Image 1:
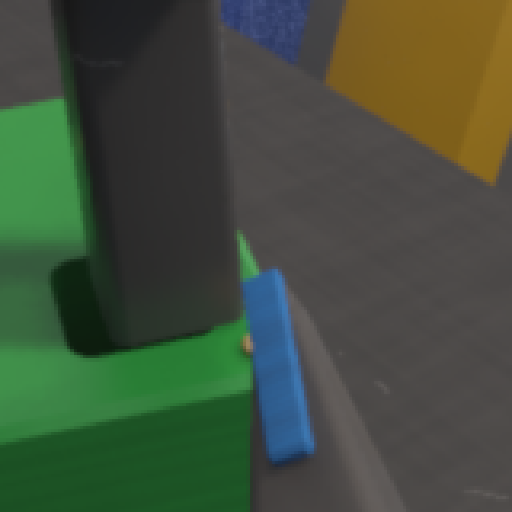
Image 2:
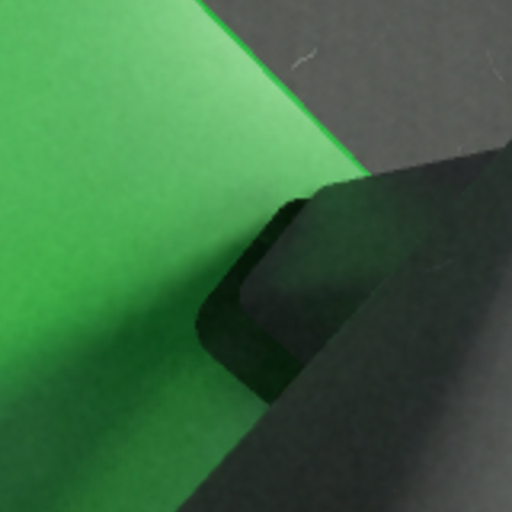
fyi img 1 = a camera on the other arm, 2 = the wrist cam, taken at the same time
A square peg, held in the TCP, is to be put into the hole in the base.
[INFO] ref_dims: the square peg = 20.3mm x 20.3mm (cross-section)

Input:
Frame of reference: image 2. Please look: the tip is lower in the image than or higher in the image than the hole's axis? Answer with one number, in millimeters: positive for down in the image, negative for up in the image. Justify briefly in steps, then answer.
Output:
Tip at (339, 289), hole at (310, 316)
Gap along the axis ≈ 0.3 mm
Pushed straight in, it lands at (337, 289)
Its miss has a component of 24.2 px up in the image
Scale that way ≈ 8.1 px/mm
Offset = 24.2 / 8.1 = 3.0 mm
Answer: -3.0

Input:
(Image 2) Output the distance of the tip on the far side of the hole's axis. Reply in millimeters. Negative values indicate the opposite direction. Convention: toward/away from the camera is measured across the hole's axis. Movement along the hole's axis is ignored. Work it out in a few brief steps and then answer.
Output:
Image 2: tip at (339, 289), hole at (310, 316)
Image 1: tip at (165, 290), hole at (132, 296)
Let g be the gap along the axis, d the offset away from image 2's camera, and s the offset downward in image 2
s ≈ -3.0 mm
In image 2 it looks 3.7 mm out along the axis: 0.5 g + 0.86 d + 0.02 s = 3.7
In image 1 it looks 0.3 mm out along the axis: 0.76 g - 0.38 d - 0.52 s = 0.3
Solving: g = 0.4 mm, d = 4.1 mm
Answer: 4.1

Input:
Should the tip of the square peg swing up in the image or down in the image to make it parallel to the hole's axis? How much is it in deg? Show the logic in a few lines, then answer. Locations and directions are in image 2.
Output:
Tip at (339, 289)
10 mm back along its center line: (383, 284)
If it were straight, that would be at (384, 283)
The difference has a component of 0.4 px down in the image
At about 8.38 px/mm, that's 0.4 / 8.38 = 0.0 mm
Its tail end leans asin(0.0 / 10) = 0° that way
Answer: 0°
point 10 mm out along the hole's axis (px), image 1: (126, 243)
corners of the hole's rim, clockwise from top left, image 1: (44, 264), (186, 235), (227, 330), (70, 363)
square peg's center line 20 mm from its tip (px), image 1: (152, 183)
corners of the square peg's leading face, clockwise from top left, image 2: (330, 174), (435, 280), (348, 404), (229, 298)
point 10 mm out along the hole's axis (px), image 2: (355, 312)
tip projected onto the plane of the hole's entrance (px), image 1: (165, 292)
